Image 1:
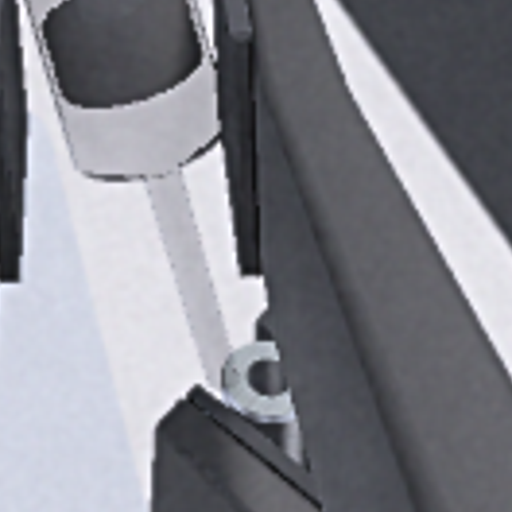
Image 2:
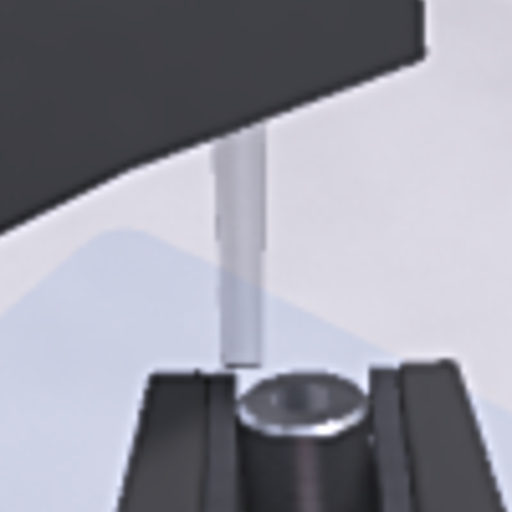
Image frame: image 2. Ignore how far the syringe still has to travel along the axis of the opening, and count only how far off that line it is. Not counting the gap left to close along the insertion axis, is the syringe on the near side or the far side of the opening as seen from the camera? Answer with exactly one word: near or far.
far
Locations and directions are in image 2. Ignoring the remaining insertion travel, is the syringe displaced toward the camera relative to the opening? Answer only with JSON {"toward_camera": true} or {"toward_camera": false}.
{"toward_camera": false}
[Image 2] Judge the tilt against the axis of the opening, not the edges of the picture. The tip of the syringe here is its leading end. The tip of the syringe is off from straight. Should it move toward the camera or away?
away
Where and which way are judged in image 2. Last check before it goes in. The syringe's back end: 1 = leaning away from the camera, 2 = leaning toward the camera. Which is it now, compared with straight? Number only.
1
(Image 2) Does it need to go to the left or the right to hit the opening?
right
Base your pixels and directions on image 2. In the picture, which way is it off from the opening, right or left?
left
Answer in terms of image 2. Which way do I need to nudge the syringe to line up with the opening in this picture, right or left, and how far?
Right, 3.8 mm
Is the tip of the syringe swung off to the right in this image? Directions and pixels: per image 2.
No.
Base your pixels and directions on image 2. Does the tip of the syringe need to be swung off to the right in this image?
Yes.
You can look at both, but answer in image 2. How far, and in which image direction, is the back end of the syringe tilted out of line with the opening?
3° to the right
